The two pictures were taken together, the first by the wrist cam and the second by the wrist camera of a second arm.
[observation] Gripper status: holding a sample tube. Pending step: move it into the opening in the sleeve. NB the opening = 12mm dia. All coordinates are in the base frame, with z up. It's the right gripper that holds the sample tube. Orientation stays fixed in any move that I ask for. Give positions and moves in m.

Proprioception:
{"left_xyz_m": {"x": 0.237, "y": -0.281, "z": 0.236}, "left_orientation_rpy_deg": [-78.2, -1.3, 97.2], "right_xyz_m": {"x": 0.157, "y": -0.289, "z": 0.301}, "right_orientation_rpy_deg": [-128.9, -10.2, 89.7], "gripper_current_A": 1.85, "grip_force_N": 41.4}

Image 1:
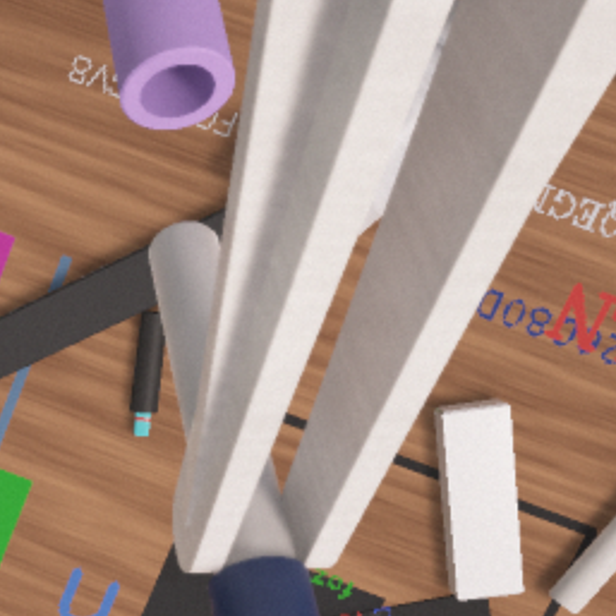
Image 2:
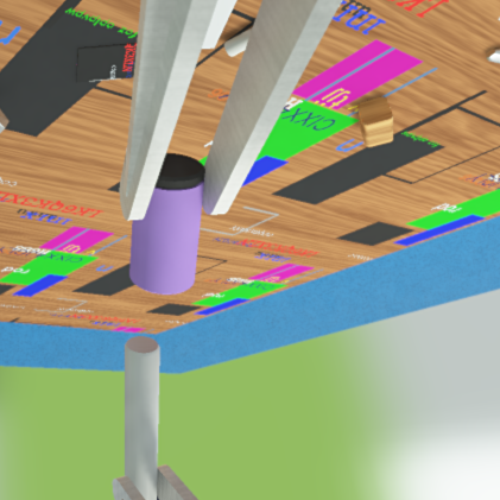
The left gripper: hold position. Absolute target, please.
{"x": 0.237, "y": -0.281, "z": 0.236}
